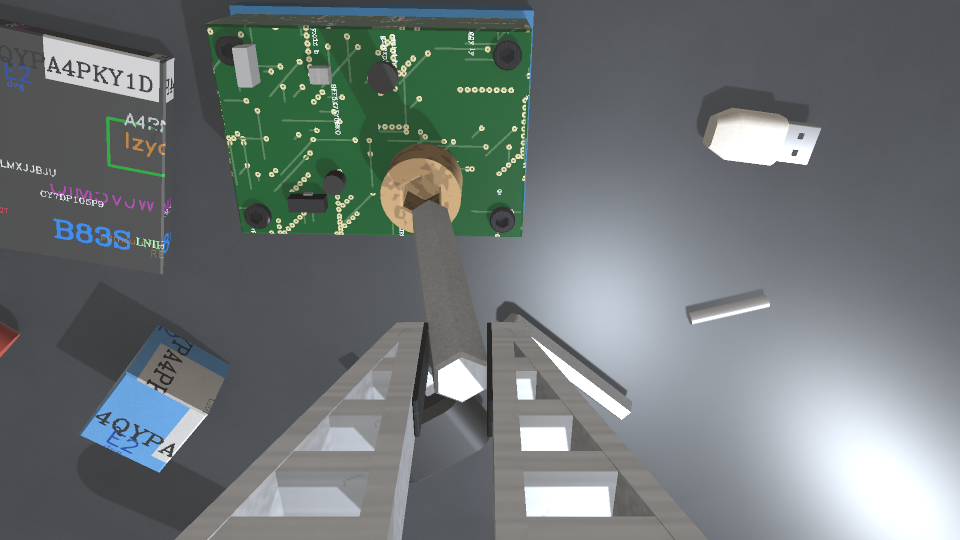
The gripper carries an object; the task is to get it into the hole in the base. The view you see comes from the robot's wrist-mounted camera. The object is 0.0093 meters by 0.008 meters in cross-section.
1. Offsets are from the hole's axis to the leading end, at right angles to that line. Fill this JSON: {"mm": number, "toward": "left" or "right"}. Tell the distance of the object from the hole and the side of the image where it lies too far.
{"mm": 3.1, "toward": "right"}

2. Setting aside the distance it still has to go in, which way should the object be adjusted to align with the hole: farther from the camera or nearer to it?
Nearer

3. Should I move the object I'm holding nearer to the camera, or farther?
I should move it nearer.

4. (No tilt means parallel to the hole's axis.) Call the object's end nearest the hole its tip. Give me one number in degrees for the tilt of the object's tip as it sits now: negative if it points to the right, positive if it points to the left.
+8.4°

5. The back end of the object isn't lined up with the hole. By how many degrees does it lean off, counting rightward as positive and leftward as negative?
+8.4°

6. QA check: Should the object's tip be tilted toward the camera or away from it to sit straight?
The tip should be tilted 2.3° toward the camera.
